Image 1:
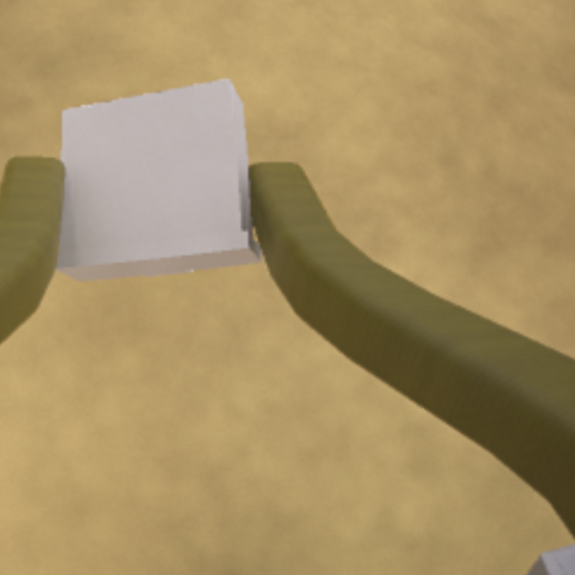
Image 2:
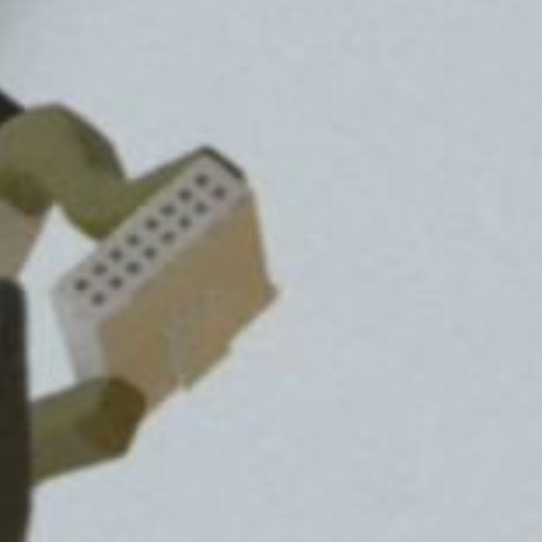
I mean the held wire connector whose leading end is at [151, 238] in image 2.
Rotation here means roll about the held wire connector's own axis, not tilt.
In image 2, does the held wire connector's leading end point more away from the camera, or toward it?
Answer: toward
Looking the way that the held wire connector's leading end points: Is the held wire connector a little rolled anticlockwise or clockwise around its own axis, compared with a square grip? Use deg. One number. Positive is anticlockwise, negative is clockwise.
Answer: 24
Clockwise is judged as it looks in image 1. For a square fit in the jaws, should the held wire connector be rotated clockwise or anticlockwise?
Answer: clockwise
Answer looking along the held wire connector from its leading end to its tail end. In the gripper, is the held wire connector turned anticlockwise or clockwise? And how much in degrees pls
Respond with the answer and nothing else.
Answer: clockwise, 24 degrees
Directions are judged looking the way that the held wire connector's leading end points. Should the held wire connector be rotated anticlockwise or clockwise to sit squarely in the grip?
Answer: clockwise
